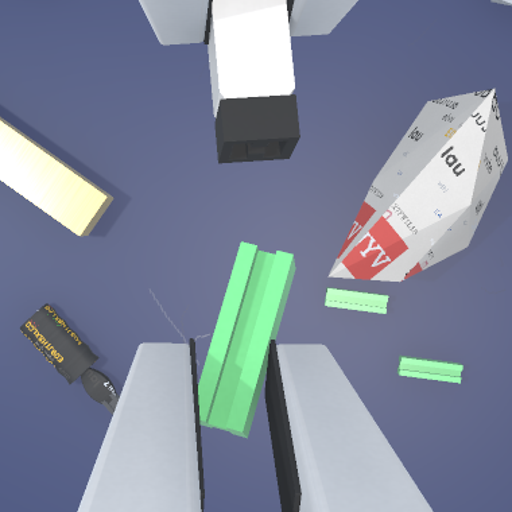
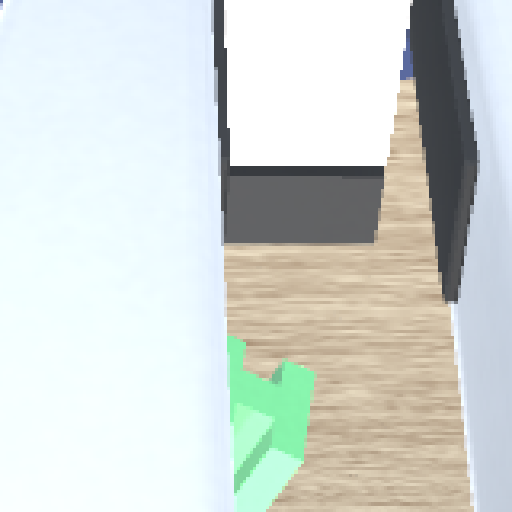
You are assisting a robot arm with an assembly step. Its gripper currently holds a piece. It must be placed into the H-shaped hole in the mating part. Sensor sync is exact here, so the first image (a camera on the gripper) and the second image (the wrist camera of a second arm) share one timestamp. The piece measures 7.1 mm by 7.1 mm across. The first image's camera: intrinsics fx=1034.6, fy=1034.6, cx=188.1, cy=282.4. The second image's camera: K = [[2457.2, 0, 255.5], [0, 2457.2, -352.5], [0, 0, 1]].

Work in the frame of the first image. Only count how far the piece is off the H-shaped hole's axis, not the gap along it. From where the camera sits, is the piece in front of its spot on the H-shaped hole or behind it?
in front
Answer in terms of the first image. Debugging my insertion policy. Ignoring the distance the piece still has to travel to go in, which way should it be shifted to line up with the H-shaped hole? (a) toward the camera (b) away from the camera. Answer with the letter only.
b
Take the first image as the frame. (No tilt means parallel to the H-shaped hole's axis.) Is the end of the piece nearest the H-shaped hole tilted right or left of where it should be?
right
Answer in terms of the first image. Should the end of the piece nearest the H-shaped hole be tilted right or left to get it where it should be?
left
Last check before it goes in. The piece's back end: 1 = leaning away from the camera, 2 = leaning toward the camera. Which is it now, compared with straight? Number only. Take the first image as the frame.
2
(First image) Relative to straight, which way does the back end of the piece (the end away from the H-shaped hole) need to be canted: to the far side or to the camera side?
Far side
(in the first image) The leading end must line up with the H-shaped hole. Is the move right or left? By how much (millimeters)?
0 mm
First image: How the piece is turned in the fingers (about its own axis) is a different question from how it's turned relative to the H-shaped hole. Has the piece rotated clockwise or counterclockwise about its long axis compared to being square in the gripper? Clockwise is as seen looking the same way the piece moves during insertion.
Counterclockwise
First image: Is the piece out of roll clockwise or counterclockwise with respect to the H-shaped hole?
Counterclockwise
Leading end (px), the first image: (268, 255)
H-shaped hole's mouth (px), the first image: (257, 150)
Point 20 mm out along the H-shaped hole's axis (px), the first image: (271, 290)
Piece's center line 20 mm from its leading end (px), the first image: (227, 398)
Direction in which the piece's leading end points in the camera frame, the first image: [0.29, -0.94, 0.20]
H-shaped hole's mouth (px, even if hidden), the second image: (280, 174)
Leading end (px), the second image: (258, 394)
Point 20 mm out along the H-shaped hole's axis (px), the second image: (257, 377)
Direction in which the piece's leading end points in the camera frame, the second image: [0.42, -0.74, -0.52]
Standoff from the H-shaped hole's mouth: 16 mm
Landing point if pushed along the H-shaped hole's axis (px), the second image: (276, 231)
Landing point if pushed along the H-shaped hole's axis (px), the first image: (258, 141)
